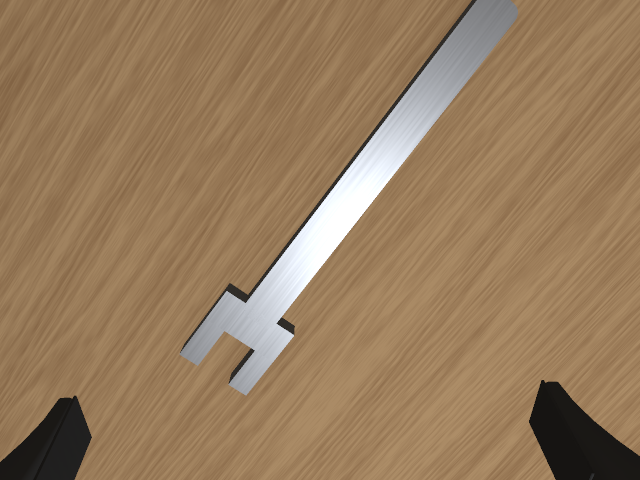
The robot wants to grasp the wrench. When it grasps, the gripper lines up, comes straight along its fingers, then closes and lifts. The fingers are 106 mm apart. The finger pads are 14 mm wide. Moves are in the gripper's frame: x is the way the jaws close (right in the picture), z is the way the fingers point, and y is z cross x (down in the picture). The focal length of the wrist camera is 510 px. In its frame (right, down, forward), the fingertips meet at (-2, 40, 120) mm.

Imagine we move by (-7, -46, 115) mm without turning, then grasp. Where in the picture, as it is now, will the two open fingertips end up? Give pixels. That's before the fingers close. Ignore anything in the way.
(145, 87) and (424, 82)

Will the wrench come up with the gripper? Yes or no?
No
